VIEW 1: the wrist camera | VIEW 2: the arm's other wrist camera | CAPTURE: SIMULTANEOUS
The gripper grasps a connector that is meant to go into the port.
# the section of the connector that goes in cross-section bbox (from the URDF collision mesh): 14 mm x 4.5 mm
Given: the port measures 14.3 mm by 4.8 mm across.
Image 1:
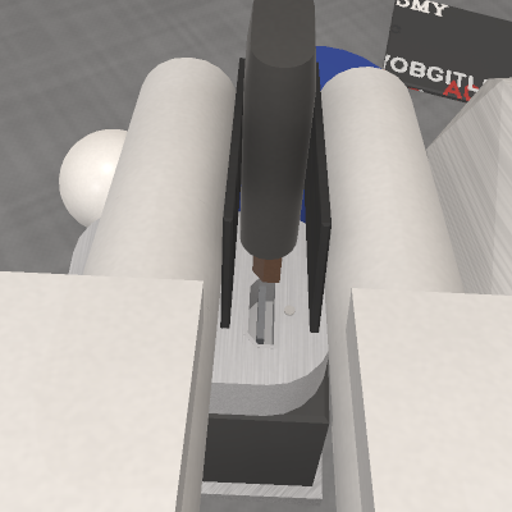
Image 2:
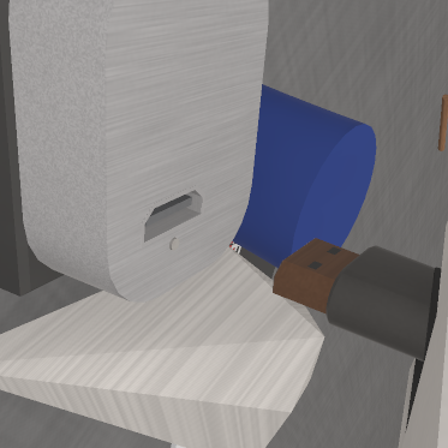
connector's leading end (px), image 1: (266, 247)
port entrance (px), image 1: (261, 309)
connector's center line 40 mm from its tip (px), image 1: (280, 71)
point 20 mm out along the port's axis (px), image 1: (266, 249)
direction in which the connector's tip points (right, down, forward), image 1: [-0.04, 0.63, 0.78]
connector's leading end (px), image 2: (296, 261)
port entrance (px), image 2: (174, 213)
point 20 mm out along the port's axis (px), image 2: (292, 259)
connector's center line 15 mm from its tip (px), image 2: (388, 297)
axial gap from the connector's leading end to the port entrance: 20.8 mm
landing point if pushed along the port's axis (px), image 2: (174, 213)
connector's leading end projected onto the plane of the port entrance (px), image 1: (261, 309)
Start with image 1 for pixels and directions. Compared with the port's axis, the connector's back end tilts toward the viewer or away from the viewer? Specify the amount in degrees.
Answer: 0.0°
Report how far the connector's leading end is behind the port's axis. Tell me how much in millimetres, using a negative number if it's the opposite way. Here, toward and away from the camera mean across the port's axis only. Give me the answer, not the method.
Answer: -0.1
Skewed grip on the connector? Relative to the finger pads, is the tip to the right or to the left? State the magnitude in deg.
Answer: 0.0°
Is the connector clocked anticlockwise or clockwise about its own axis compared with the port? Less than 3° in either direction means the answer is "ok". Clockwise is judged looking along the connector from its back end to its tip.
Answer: ok
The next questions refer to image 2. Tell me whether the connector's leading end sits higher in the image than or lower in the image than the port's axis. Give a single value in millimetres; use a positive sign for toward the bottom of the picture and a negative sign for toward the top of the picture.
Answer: 0.0
